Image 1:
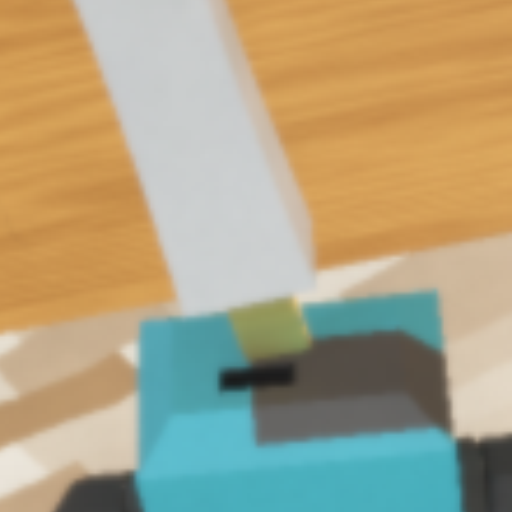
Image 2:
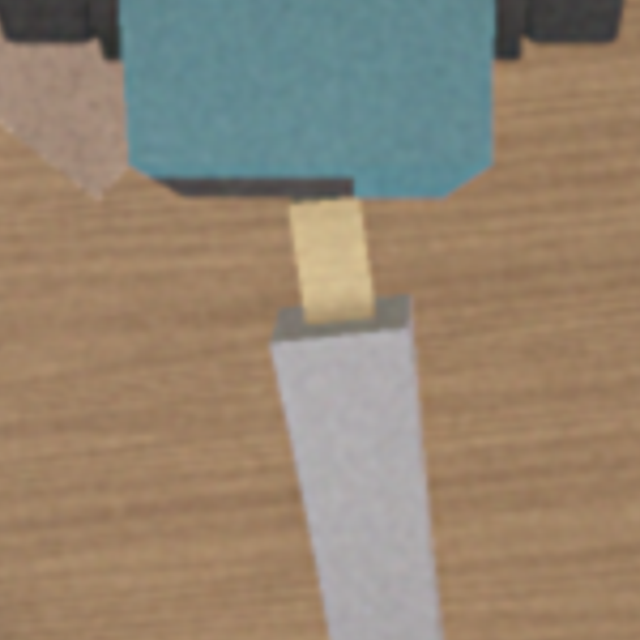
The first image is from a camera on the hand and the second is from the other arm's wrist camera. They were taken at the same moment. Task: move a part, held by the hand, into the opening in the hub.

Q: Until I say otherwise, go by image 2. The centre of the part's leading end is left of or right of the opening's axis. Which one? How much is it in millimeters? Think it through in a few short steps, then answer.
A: Tip at (324, 198), opening at (349, 186)
Gap along the axis ≈ 1.0 mm
Pushed straight in, it lands at (324, 180)
Its miss has a component of 25.0 px left
Scale that way ≈ 18.98 px/mm
Offset = 25.0 / 18.98 = 1.3 mm
Final answer: 1.3 mm left
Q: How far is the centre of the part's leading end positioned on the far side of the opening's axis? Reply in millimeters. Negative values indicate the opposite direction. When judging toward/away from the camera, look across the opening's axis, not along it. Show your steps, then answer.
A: Image 2: tip at (324, 198), opening at (349, 186)
Image 1: tip at (277, 348), opening at (256, 377)
Let g be the gap along the axis, d the offset away from image 2's camera, and s the offset to the right in image 2
s ≈ -1.3 mm
In image 2 it looks 0.6 mm out along the axis: 0.96 g - 0.27 d = 0.6
In image 1 it looks 1.4 mm out along the axis: 0.67 g + 0.73 d + 0.12 s = 1.4
Solving: g = 1.0 mm, d = 1.2 mm
Final answer: +1.2
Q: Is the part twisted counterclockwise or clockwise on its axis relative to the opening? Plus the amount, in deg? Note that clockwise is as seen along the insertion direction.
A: 1° counterclockwise
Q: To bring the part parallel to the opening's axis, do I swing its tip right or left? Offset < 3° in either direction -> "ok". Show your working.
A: Tip at (324, 198)
20 mm back along its center line: (373, 535)
If it were straight, that would be at (331, 538)
The difference has a component of 42.6 px right
At about 17.62 px/mm, that's 42.6 / 17.62 = 2.4 mm
Its back end leans asin(2.4 / 20) = 7° that way, so its tip points left
Final answer: Right
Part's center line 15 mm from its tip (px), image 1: (209, 160)
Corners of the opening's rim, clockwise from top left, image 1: (218, 370), (293, 362), (294, 383), (219, 391)
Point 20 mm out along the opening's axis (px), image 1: (206, 115)
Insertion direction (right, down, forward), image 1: [0.15, 0.68, 0.72]
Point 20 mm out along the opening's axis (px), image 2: (354, 531)
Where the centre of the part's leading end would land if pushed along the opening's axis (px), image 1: (279, 359)
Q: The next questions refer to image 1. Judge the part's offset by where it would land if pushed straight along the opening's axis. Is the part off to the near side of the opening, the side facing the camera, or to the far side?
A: far
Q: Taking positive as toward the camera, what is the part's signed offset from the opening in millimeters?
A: -1.0 mm
